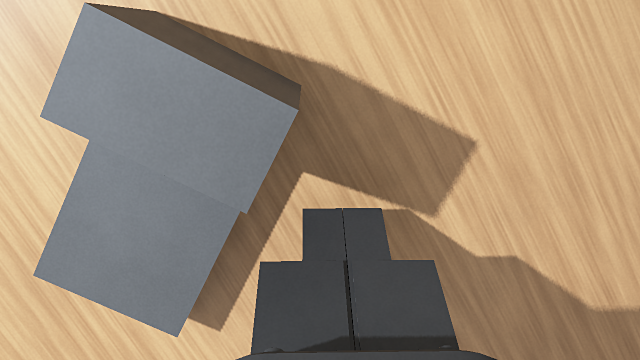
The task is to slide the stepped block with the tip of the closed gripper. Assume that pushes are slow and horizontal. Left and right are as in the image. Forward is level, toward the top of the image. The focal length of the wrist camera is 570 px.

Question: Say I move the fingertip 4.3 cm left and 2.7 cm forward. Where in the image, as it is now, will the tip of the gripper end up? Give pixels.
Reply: (198, 140)

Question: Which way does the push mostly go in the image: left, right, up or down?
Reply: left

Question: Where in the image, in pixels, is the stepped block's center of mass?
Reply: (176, 145)

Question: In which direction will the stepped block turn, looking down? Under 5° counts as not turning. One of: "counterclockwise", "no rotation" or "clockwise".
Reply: no rotation

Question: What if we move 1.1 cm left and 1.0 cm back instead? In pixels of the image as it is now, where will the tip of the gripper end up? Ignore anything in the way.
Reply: (306, 257)
